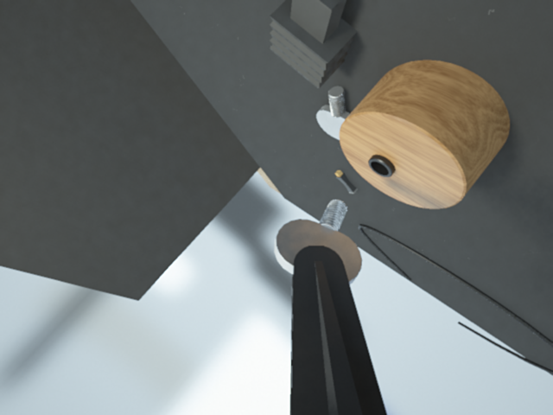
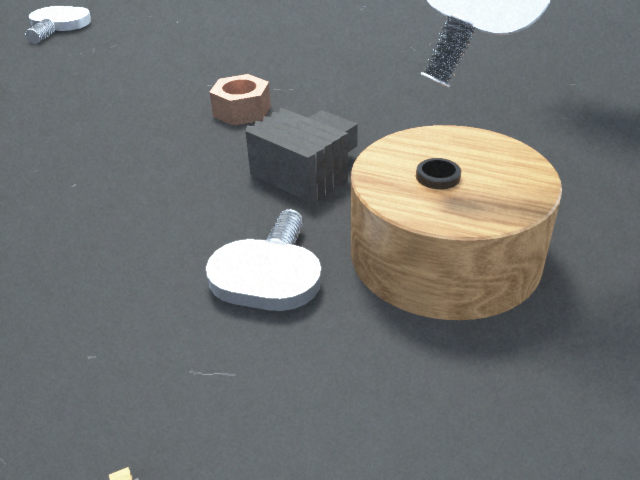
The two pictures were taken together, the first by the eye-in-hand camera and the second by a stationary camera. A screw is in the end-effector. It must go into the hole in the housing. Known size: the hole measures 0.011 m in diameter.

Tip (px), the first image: (338, 206)
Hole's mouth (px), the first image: (379, 168)
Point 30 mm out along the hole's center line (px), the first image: (344, 210)
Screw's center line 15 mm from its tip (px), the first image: (329, 226)
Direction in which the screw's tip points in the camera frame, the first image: [0.45, -0.64, 0.62]
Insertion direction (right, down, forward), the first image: [0.66, -0.75, 0.12]
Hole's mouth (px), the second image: (438, 168)
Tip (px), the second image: (434, 81)
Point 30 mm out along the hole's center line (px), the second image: (447, 83)
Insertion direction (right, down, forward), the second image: [0.03, 0.78, 0.62]
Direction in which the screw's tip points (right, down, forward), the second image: [-0.40, 0.87, 0.29]
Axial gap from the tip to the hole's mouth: 30 mm
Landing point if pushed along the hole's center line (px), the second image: (427, 166)
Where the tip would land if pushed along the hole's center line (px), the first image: (373, 164)

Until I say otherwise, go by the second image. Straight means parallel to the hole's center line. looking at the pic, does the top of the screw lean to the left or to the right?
right

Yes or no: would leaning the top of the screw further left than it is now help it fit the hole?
yes

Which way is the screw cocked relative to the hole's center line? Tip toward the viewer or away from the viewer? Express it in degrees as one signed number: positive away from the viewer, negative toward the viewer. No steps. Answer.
-25

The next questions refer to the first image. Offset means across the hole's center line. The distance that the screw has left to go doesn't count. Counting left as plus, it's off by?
4 mm
